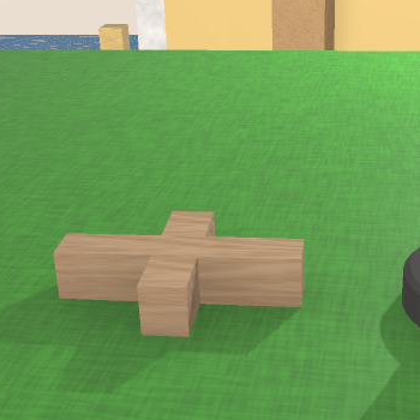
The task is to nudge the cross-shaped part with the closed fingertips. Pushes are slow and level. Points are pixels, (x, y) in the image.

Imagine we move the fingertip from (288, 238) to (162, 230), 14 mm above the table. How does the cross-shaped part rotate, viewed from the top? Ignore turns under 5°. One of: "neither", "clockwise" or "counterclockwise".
counterclockwise

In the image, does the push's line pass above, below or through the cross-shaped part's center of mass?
Above it

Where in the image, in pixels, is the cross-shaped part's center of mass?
(180, 269)
